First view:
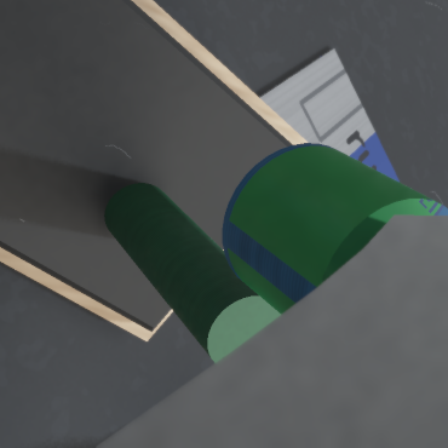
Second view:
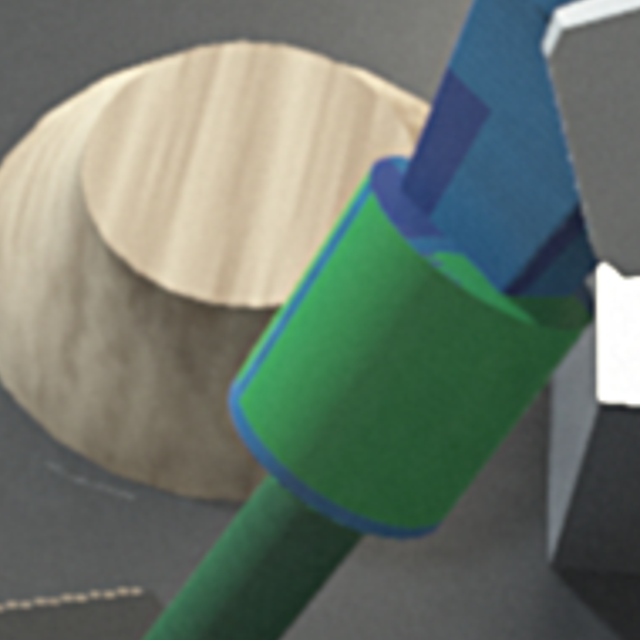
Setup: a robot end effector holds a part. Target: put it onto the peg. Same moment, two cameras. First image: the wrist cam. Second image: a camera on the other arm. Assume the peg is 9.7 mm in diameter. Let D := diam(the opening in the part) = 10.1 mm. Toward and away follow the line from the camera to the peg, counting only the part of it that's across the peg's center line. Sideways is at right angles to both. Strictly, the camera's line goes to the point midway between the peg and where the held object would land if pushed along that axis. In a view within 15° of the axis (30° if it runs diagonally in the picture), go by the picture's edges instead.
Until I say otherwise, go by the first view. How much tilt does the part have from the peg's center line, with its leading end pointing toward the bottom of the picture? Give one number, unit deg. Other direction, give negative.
3
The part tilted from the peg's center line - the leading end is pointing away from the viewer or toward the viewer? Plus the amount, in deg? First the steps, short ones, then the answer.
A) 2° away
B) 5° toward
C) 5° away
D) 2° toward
Leading end at [296, 218]
10 mm back along its center line: [343, 249]
If it were straight, that would be at [338, 251]
The difference has a component of 2.1 px away from the viewer
At about 7.2 px/mm, that's 2.1 / 7.2 = 0.3 mm
Its rear end leans asin(0.3 / 10) = 2° that way, so its leading end points toward the viewer
Final answer: D
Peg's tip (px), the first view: [247, 333]
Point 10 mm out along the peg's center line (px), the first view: [284, 374]
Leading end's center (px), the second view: [337, 454]
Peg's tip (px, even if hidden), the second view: [394, 406]
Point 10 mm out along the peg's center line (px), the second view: [465, 315]
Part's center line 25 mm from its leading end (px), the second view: [524, 184]
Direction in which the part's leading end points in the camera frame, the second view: [-0.50, 0.68, 0.54]
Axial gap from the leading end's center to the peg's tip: 1.0 mm
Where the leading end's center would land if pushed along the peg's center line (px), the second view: [330, 463]
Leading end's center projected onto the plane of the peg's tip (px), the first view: [292, 215]
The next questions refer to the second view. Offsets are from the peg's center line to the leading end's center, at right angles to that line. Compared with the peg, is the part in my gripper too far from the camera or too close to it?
It's too close to the camera.
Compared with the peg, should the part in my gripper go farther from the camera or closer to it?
It should go farther from the camera.
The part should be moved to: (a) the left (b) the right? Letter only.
b
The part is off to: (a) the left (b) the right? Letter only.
a
